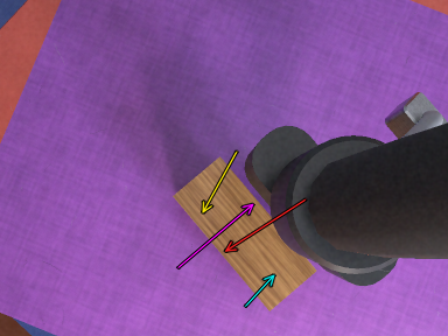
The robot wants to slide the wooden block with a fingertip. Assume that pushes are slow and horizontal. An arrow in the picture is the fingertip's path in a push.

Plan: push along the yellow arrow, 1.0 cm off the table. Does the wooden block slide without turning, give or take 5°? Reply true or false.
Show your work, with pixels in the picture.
The push goes from [236, 151] to [203, 211].
In the picture, it goes mostly down.
The center of mass is at [241, 231].
The push's line passes left of the center of mass.
Pushing down, left of the center of mass, turns it counterclockwise.
Answer: false
